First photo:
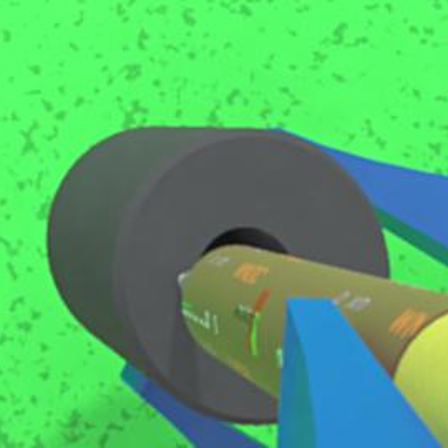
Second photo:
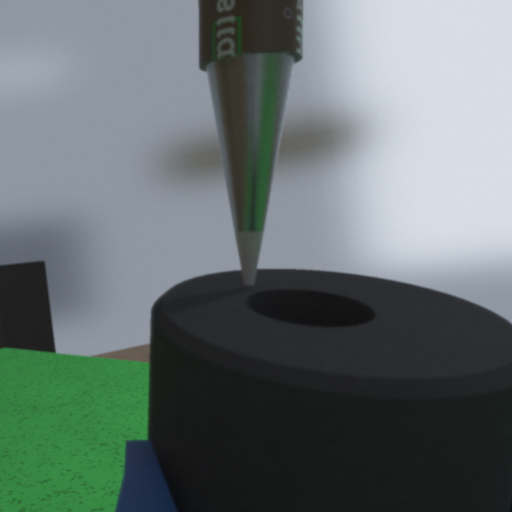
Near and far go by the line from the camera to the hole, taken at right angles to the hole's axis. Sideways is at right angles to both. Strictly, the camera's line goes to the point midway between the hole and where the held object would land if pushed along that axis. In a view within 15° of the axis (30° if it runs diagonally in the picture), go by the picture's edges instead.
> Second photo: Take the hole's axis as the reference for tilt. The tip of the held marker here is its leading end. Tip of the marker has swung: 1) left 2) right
2
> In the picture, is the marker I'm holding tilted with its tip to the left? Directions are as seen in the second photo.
No
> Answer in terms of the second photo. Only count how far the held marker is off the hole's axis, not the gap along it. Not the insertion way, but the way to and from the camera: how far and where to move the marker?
8 mm closer to the camera
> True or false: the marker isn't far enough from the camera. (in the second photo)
False
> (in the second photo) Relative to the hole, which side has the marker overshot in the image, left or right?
Left
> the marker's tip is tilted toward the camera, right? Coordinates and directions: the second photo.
yes
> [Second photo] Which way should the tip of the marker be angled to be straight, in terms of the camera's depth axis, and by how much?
Away from the camera, 7°
